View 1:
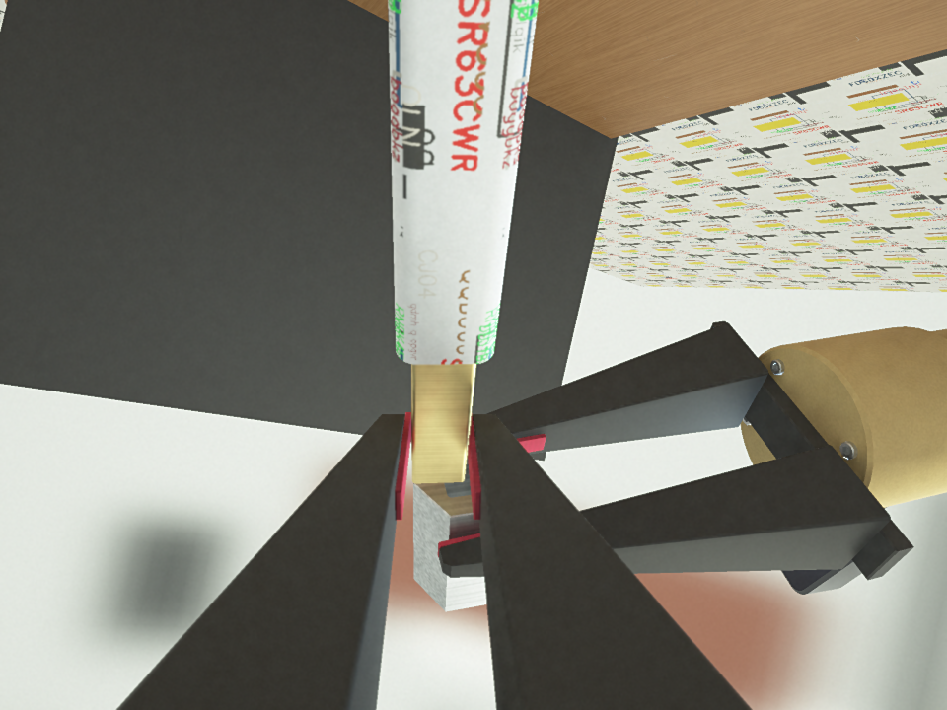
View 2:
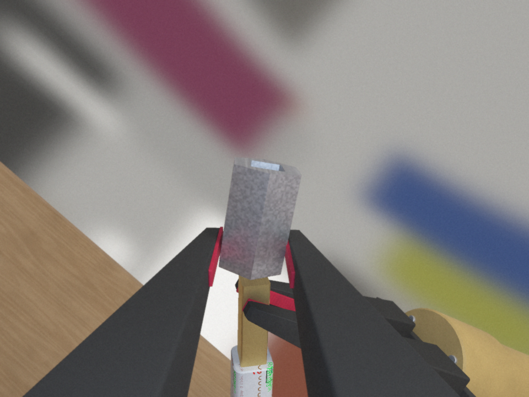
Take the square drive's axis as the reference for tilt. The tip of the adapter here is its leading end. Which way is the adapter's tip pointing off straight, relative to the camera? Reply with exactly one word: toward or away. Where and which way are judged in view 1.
away
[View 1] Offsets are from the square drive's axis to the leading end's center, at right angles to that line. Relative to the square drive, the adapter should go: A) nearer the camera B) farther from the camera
A
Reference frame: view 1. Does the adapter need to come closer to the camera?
Yes.
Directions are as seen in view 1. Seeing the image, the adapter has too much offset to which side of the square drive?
The right
